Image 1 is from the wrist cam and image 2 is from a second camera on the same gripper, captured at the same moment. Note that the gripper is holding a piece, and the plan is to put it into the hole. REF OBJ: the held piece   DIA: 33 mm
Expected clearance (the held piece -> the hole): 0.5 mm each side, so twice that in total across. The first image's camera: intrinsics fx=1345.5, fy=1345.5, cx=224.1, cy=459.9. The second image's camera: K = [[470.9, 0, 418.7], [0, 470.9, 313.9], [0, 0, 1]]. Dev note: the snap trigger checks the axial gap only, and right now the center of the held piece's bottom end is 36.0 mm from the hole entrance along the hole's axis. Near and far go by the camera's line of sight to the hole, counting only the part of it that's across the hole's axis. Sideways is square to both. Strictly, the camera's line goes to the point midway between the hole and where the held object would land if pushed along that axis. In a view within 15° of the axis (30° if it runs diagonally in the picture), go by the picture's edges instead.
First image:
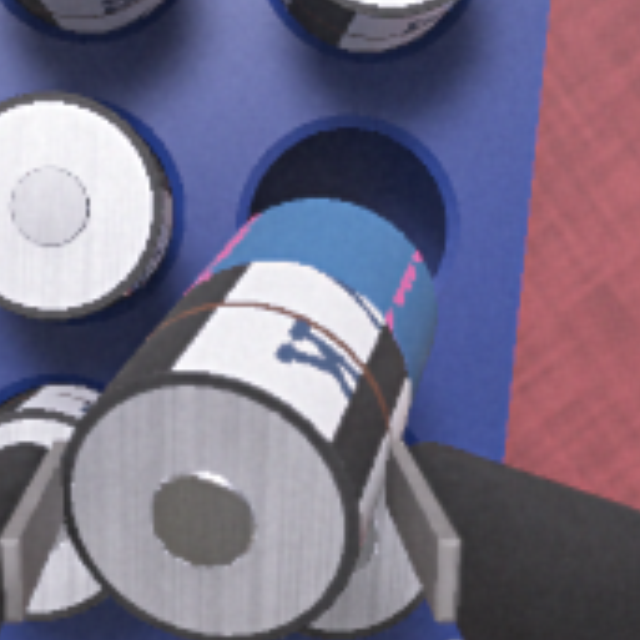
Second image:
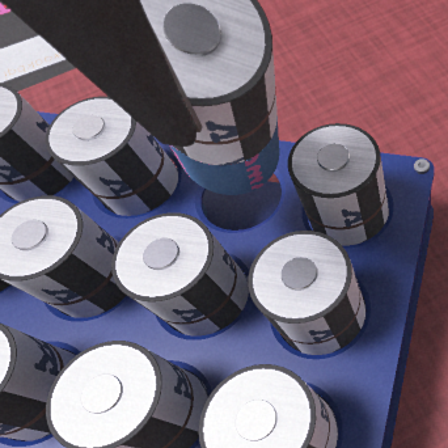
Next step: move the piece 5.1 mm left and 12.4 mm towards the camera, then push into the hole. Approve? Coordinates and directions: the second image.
Not yet. That move goes the wrong way. Swing the piece's back end 5 degrees left and 23 degrees away from the camera, pivoting on its tip. Shift the piece 5.1 mm left and 12.4 mm away from the camera. Then push it straight in.

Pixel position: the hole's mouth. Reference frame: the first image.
(347, 230)

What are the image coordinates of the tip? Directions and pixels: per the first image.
(322, 310)

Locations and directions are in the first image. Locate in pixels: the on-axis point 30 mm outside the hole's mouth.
(366, 228)

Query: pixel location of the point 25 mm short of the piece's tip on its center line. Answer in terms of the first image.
(282, 379)

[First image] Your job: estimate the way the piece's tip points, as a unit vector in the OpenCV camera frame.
[0.26, -0.45, 0.85]

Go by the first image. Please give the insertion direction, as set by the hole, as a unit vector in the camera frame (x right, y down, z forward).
[0.00, -0.16, 0.99]

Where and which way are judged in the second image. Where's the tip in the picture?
(229, 148)

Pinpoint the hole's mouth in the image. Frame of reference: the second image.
(240, 194)

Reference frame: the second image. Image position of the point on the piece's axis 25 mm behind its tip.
(218, 112)

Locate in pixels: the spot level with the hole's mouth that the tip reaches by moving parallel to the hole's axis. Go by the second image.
(263, 209)

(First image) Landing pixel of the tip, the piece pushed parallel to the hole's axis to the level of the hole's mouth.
(307, 299)

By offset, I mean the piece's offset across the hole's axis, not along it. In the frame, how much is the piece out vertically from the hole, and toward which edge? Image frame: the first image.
11.6 mm, toward the bottom edge

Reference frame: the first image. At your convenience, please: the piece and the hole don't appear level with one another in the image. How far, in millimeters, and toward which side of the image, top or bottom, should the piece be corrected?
Toward the top, 11.6 mm
